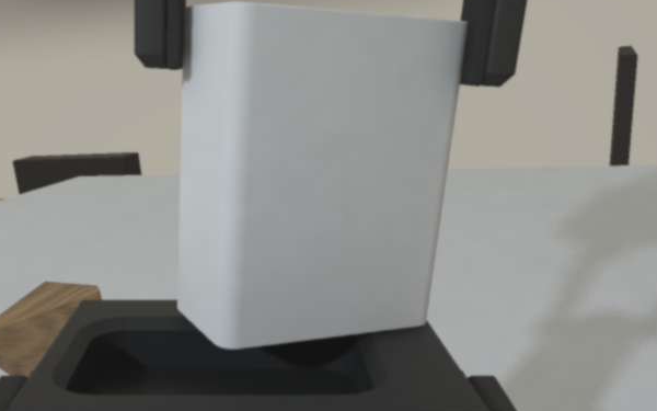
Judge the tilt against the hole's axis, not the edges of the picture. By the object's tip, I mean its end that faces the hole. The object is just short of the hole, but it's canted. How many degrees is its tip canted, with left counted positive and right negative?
+2.9°

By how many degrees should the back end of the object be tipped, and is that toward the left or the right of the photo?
2.9°, toward the left.

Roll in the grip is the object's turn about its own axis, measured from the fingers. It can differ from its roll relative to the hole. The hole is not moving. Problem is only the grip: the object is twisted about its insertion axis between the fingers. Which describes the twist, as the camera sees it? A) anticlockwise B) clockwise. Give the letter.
A

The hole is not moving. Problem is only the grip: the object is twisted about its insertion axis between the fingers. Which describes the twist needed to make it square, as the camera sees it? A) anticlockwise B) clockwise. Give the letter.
B

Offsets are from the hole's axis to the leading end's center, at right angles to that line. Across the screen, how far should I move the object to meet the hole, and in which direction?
13.7 mm to the left

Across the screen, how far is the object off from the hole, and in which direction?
13.7 mm to the right

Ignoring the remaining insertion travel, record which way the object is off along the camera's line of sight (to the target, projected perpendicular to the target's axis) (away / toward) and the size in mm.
Away, 13.8 mm

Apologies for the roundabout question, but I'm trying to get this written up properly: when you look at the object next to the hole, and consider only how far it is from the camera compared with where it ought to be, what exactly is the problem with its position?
It's too far from the camera

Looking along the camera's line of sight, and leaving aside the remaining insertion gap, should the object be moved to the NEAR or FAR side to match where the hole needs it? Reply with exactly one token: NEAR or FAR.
NEAR

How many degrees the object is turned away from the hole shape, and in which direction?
24.7° counterclockwise

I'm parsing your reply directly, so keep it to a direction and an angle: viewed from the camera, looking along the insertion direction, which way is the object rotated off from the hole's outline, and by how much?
counterclockwise 24.7°
